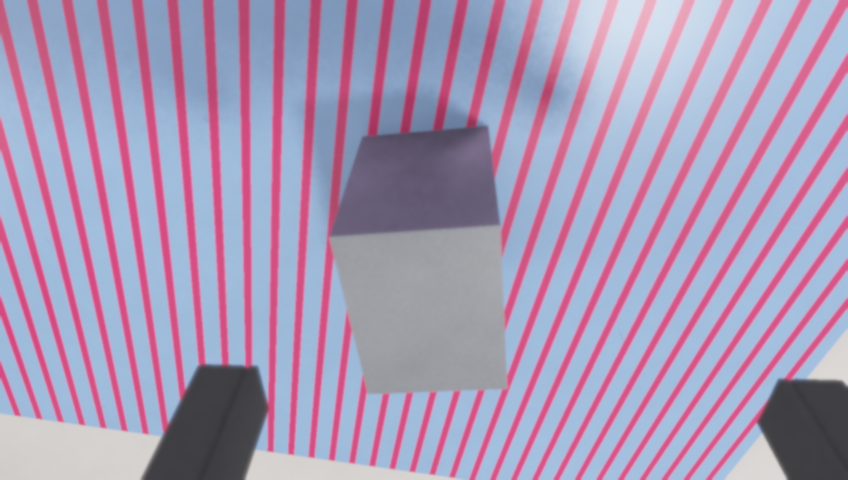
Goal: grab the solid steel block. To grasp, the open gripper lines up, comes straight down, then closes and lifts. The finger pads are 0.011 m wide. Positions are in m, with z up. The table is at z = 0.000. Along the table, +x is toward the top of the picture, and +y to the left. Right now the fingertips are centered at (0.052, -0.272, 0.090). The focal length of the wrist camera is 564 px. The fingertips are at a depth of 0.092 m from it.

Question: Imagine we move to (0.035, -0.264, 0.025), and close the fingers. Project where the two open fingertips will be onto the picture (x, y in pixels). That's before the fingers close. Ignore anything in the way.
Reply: (311, 244) and (606, 248)

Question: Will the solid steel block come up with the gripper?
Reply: Yes
